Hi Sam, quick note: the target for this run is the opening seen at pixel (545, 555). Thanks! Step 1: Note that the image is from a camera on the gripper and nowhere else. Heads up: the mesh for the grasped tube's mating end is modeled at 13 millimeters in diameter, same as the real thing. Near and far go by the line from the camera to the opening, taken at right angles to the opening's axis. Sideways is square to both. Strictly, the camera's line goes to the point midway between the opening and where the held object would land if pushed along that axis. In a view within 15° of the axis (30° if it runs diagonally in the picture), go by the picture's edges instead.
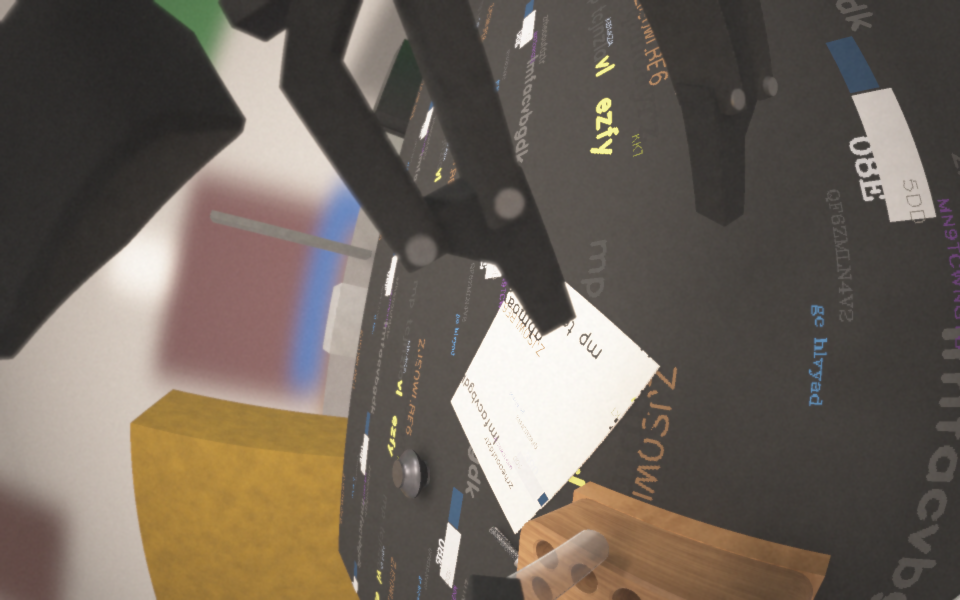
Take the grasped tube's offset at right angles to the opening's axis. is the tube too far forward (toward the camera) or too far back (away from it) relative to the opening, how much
too far forward, 32.7 mm
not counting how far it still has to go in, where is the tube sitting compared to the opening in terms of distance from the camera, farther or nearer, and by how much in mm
nearer, 32.7 mm
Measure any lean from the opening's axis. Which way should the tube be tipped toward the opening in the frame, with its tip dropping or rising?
dropping
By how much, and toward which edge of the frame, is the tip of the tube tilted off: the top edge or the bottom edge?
5° toward the top edge
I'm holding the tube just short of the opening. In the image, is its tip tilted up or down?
Up
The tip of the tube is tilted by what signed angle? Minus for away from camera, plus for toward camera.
-10°
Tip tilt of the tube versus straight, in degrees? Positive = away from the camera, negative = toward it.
+10°
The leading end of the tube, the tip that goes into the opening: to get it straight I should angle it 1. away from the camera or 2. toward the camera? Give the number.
2
